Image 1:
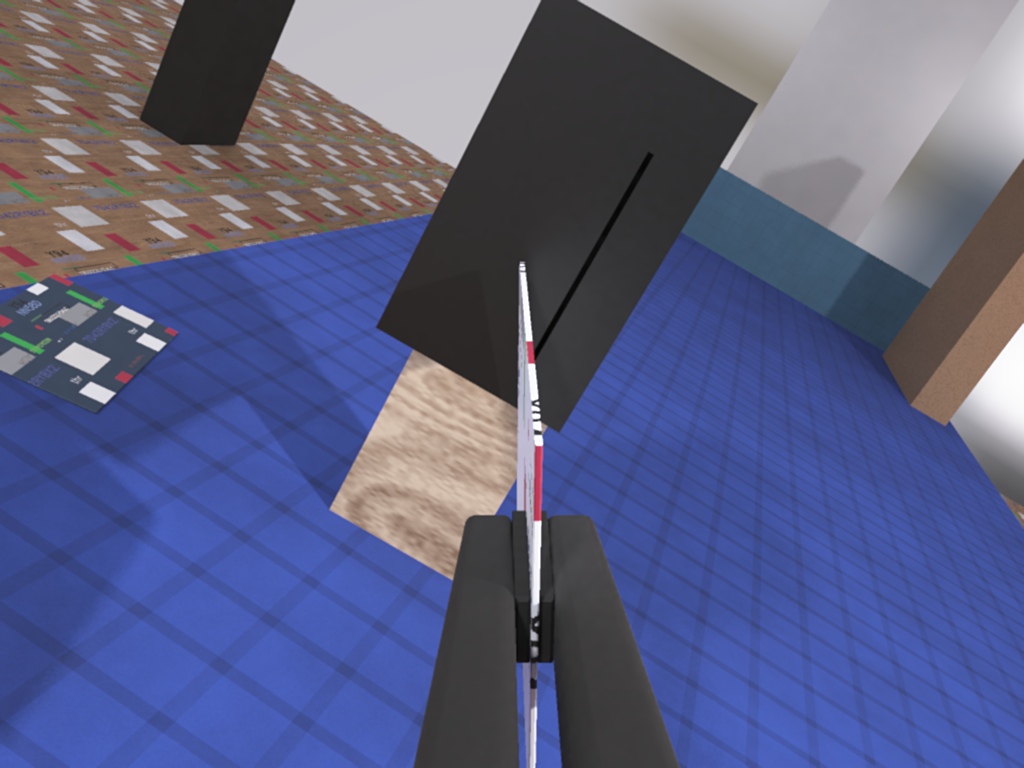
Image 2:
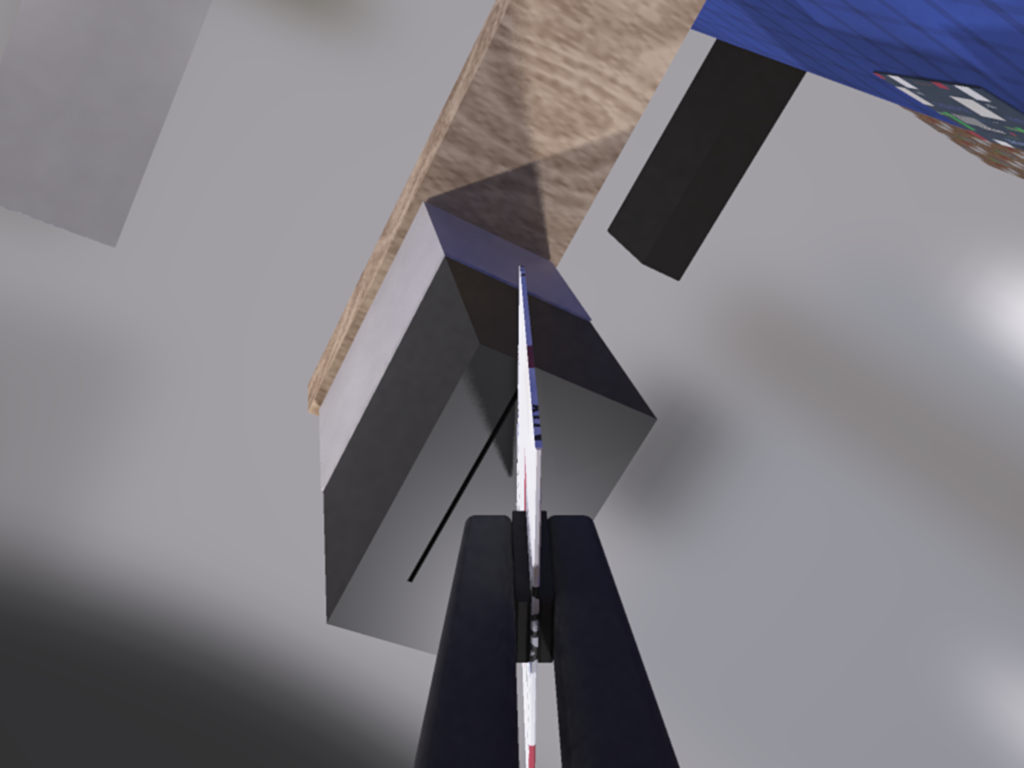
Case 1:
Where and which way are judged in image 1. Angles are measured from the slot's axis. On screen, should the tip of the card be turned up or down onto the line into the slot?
down
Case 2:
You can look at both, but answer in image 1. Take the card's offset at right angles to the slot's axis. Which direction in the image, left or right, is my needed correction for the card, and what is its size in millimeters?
Right, 12 mm
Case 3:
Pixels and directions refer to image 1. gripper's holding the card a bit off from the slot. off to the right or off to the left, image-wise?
to the left
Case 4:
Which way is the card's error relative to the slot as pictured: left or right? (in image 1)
Left
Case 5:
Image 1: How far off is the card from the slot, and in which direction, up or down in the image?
24 mm down
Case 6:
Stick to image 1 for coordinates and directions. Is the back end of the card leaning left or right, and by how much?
Right, 10°
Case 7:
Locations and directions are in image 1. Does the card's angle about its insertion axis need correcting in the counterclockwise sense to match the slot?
No.
